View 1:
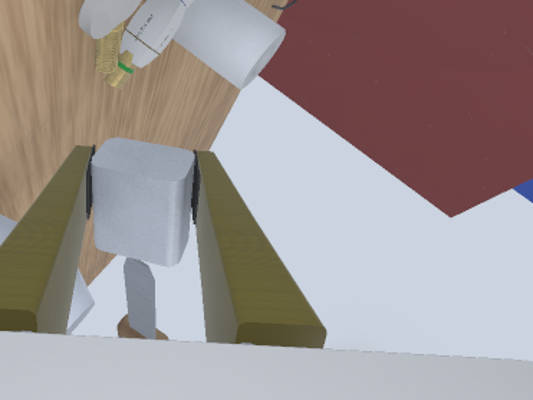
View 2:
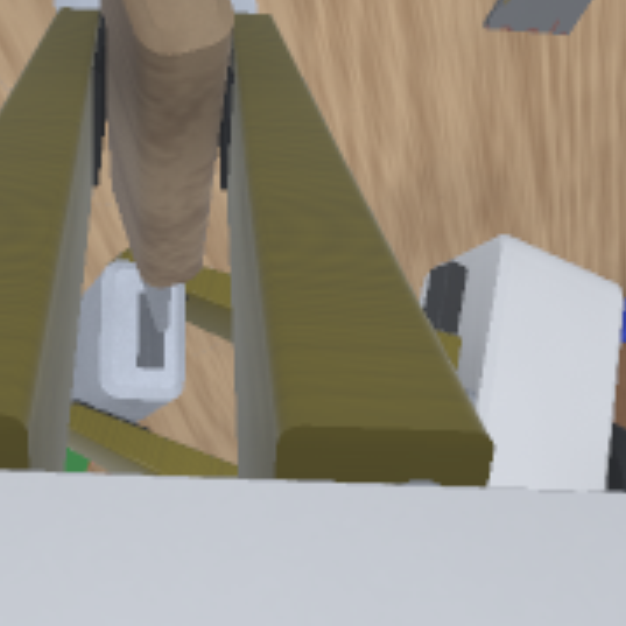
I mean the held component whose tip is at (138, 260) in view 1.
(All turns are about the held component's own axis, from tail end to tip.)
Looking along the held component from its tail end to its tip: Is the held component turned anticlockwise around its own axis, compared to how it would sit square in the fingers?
yes
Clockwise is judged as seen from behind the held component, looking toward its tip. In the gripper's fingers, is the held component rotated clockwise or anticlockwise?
anticlockwise
